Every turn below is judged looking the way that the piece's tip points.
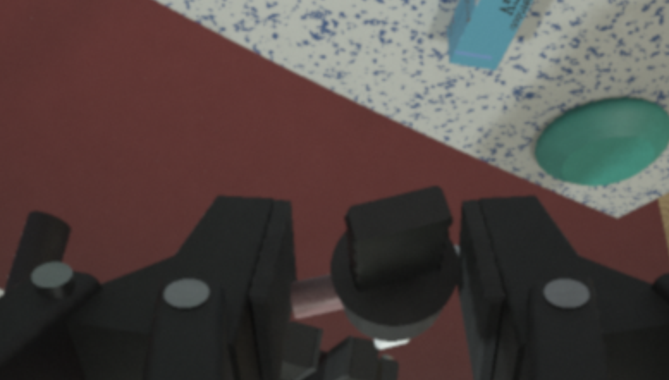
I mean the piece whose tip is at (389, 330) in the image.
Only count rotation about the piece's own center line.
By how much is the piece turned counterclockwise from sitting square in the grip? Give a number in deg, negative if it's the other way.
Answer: 15
